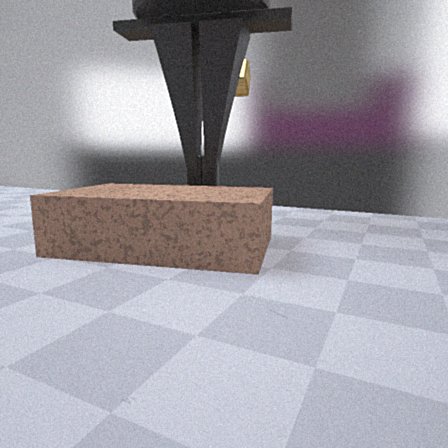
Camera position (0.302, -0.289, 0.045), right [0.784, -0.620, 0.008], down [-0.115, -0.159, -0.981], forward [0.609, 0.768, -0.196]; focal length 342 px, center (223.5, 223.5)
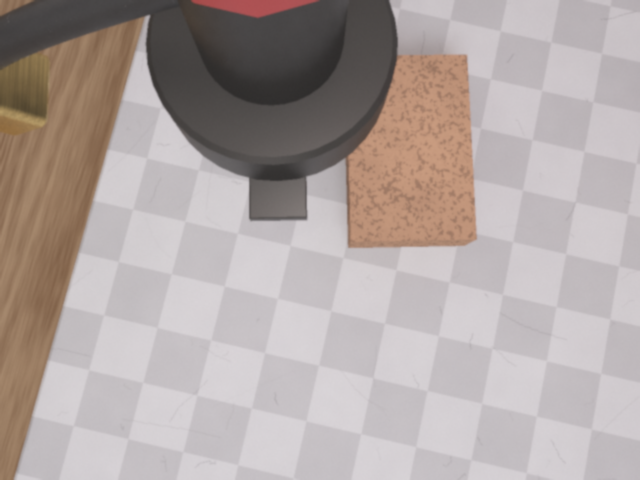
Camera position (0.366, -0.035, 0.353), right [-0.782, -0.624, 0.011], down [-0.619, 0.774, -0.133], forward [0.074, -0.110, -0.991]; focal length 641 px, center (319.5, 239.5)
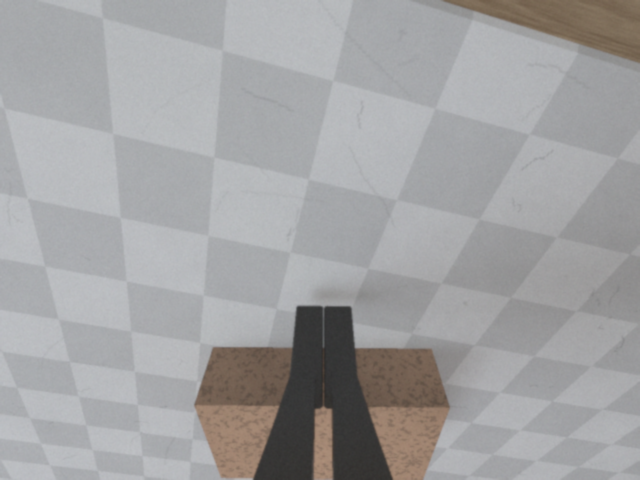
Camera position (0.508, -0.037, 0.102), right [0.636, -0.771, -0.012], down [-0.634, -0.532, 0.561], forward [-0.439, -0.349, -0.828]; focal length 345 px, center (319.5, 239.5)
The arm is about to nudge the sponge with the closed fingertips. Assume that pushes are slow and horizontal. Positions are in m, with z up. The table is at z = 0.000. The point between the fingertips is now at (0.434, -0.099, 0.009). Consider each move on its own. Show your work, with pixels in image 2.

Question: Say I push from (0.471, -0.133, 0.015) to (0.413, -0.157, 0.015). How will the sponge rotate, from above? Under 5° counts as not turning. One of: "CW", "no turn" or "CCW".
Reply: Center of mass: (406, 153)
Path: (274, 65) to (384, 95)
Looking along the push, its line passes 0.028 m left of the center of mass.
Pushing on the left turns it clockwise.
Answer: CW

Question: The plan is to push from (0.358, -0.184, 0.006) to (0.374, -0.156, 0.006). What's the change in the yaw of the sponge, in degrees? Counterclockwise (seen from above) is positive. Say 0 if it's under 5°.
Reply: Center of mass: (406, 153)
Path: (489, 123) to (437, 144)
The line of the push goes through the center of mass.
That leaves almost no lever to turn it.
Answer: 0

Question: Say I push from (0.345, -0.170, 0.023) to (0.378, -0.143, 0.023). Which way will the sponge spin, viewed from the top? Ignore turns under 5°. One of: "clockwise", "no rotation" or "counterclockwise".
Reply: Center of mass: (406, 153)
Path: (502, 149) to (421, 150)
Looking along the push, its line passes 0.001 m left of the center of mass.
That leaves almost no lever to turn it.
Answer: no rotation

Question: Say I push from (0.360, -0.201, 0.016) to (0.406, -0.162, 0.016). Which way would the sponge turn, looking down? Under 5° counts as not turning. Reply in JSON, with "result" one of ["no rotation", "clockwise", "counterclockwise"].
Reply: Center of mass: (406, 153)
Path: (510, 94) to (399, 95)
Looking along the push, its line passes 0.032 m right of the center of mass.
Pushing on the right turns it counterclockwise.
Answer: {"result": "counterclockwise"}
